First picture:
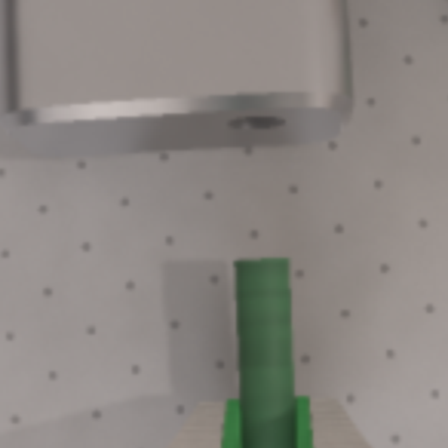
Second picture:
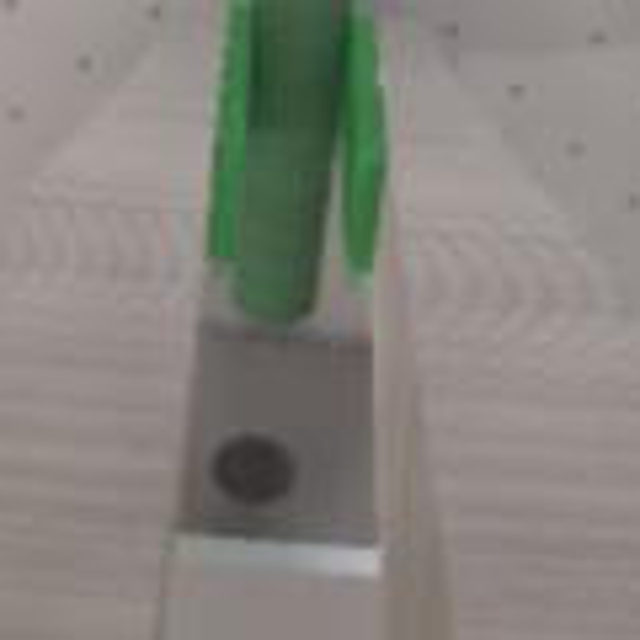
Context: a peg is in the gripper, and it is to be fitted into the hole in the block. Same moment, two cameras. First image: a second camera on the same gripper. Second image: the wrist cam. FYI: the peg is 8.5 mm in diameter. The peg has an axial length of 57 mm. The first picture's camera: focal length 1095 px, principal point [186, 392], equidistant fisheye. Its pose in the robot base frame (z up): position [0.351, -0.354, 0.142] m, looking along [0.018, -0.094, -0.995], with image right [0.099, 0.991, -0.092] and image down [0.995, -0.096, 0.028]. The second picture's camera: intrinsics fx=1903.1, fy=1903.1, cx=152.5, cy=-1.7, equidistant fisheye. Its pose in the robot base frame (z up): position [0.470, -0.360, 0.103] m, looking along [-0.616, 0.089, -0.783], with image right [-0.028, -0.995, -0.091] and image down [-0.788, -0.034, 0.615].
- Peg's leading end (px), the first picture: [261, 259]
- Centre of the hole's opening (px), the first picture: [256, 123]
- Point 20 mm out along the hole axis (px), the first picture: [262, 256]
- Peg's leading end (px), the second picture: [274, 295]
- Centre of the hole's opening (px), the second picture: [254, 469]
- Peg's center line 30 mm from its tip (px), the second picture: [299, 47]
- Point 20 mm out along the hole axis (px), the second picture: [268, 340]
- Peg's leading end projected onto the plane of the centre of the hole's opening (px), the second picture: [259, 424]
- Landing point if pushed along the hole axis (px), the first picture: [255, 131]
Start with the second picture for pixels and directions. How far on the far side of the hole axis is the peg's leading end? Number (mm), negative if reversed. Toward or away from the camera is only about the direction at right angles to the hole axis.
+6.0
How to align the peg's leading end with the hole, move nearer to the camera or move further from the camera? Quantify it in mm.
Nearer, 6.0 mm
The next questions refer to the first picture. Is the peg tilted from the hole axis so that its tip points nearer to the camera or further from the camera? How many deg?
Nearer, 3 deg
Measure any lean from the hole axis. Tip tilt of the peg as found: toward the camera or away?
As found, the tip is tilted 3° toward the camera.
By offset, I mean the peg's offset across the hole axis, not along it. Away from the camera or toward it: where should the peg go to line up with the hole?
Toward it
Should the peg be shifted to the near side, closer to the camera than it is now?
Yes
